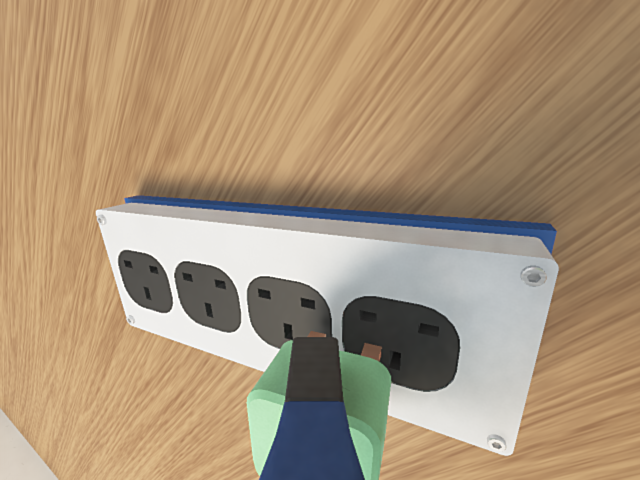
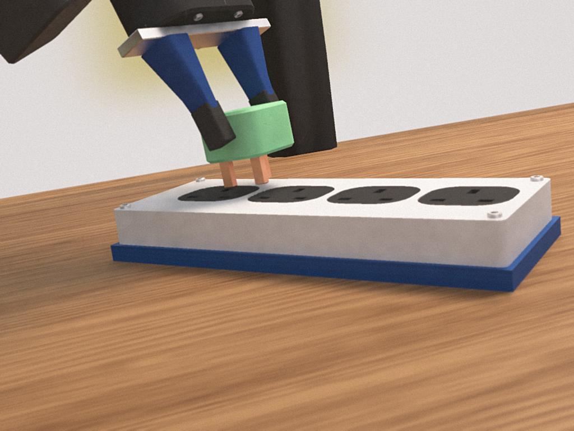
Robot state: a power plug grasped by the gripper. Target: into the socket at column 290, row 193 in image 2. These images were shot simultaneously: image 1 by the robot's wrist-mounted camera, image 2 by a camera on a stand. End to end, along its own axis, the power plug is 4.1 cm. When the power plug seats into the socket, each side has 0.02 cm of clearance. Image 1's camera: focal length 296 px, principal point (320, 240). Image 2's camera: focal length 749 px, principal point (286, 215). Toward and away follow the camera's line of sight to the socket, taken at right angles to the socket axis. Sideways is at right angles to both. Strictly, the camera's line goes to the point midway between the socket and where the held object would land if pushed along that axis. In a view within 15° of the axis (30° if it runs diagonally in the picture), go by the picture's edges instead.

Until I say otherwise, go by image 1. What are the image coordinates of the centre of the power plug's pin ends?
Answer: (344, 361)
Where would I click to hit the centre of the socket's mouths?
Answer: (286, 317)
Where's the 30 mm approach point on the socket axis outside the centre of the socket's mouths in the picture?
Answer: (243, 362)
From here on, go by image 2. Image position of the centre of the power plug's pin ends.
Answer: (256, 181)
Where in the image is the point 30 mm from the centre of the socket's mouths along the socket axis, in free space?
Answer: (284, 136)
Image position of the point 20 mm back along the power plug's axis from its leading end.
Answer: (249, 146)
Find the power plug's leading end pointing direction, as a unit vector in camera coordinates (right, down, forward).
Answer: [0.20, 0.97, 0.17]
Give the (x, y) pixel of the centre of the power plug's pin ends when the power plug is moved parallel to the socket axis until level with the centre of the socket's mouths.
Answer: (257, 188)
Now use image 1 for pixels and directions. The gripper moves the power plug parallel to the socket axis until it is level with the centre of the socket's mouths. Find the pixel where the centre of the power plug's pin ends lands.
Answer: (347, 354)
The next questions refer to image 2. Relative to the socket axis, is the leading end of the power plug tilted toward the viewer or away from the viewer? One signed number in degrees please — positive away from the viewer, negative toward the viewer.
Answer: -3
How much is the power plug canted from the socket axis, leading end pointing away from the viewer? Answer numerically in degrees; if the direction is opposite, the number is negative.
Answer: -3
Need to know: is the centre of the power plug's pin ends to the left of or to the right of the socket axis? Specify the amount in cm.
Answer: left, 1.74 cm
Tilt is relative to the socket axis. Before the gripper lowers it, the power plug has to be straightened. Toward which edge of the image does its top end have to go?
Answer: Right
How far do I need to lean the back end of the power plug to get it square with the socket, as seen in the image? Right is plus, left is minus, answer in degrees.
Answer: 4°
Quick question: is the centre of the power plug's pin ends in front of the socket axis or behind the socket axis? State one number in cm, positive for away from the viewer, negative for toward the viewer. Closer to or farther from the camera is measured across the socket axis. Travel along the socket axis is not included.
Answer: 2.51
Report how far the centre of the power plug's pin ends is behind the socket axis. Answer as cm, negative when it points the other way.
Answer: 2.51
